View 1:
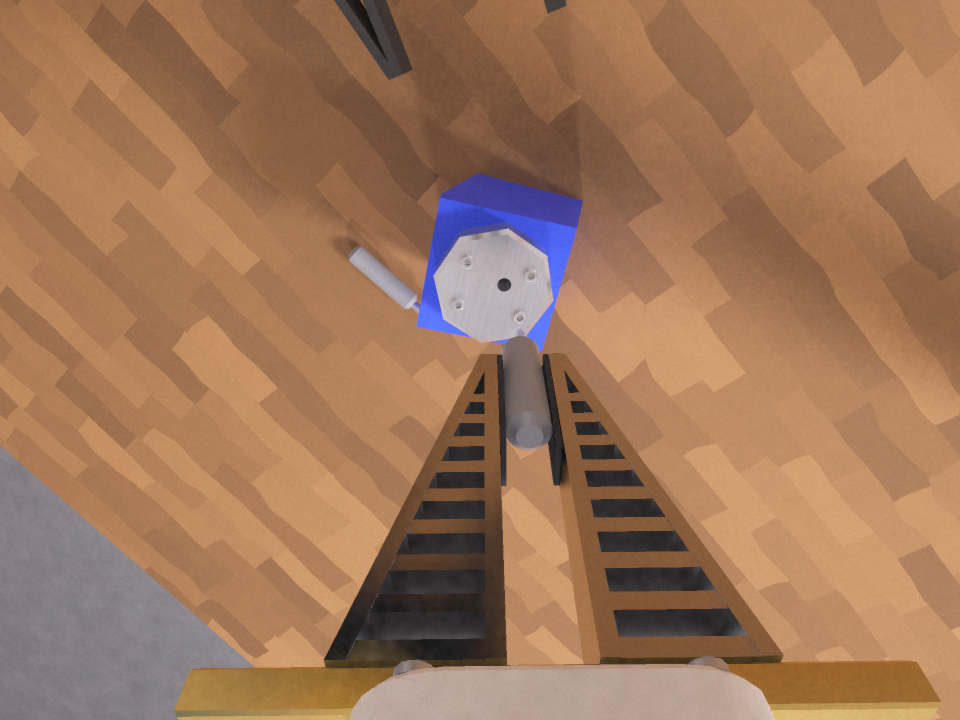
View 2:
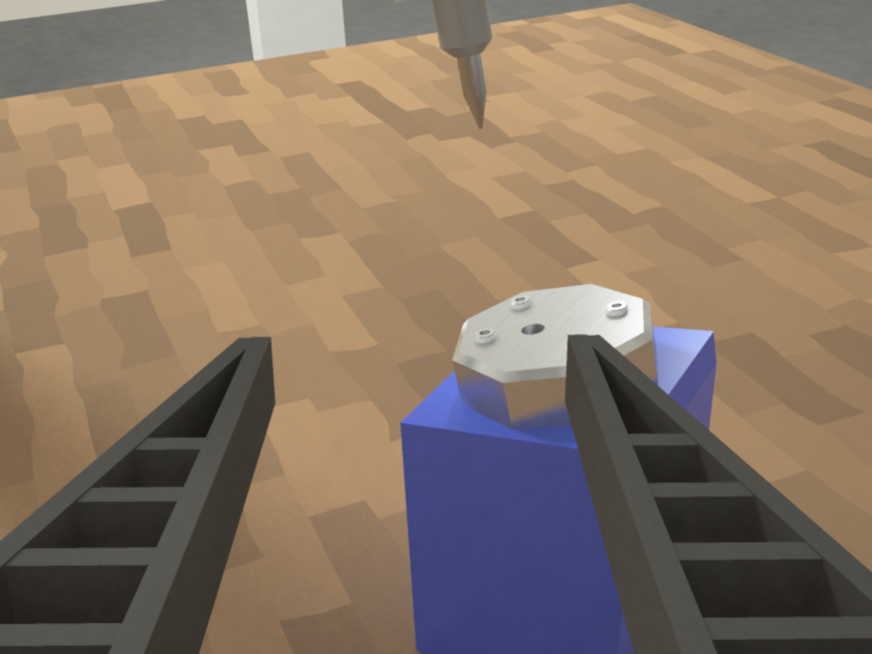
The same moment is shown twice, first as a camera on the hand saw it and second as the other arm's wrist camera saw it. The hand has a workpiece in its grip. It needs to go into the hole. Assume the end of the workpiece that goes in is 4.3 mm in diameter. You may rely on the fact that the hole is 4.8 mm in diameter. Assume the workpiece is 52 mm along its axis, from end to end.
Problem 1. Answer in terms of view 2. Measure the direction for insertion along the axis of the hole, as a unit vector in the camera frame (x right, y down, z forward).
[0.20, 0.89, 0.41]
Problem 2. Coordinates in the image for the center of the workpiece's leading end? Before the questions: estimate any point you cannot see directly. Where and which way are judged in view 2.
(480, 128)
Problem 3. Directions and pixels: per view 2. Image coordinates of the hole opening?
(532, 329)
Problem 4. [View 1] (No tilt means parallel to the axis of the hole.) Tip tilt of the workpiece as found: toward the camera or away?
As found, the tip is tilted 2° toward the camera.
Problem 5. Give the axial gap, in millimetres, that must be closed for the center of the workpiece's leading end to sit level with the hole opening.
42 mm
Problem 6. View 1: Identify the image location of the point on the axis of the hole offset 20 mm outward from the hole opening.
(505, 305)
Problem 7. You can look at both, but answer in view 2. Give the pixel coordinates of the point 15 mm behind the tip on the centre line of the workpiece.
(466, 45)
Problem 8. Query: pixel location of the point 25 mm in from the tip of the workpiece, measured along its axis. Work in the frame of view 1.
(522, 371)
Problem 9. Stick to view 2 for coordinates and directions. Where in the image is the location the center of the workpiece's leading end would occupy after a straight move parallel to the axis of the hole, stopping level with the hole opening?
(518, 333)
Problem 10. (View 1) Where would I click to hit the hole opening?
(504, 284)
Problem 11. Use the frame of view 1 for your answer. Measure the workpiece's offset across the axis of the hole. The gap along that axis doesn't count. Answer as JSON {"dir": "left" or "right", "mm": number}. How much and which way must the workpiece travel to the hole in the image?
{"dir": "left", "mm": 3}
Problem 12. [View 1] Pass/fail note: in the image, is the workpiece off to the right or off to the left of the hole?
Off to the right
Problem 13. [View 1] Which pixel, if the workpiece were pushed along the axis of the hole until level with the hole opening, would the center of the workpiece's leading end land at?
(511, 279)
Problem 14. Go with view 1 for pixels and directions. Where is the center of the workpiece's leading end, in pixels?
(517, 327)
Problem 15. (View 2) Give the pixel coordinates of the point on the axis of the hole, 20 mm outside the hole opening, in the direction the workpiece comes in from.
(516, 236)
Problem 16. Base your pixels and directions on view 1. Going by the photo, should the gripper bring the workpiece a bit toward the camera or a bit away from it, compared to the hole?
A bit away from the camera, 2 mm.
